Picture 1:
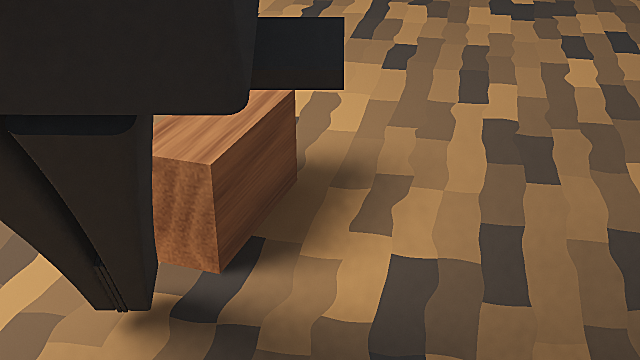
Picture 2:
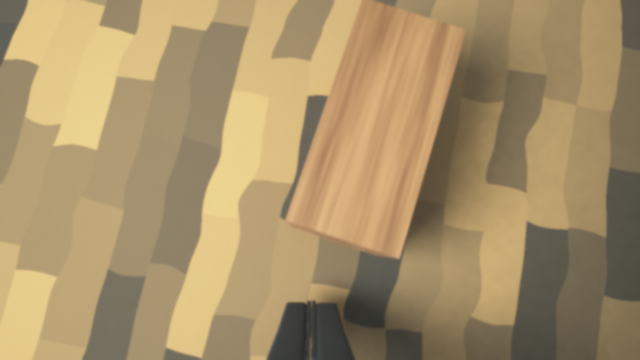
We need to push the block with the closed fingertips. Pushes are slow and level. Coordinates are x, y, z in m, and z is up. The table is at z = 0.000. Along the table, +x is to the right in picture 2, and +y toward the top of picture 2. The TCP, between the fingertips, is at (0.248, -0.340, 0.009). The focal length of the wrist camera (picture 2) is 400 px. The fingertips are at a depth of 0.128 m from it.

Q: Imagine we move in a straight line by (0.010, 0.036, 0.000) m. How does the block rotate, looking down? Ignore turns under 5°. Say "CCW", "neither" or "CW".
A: neither

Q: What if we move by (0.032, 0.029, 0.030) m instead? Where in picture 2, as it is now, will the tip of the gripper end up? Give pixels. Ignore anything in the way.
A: (435, 223)
